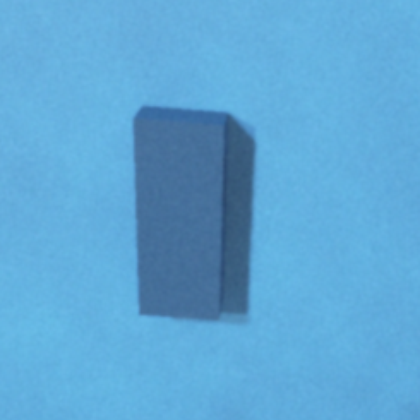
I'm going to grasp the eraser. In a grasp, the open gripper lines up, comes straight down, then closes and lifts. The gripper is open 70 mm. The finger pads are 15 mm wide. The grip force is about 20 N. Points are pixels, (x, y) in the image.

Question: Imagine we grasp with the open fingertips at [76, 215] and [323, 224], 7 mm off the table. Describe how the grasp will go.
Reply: It's held firmly, and lifts cleanly.
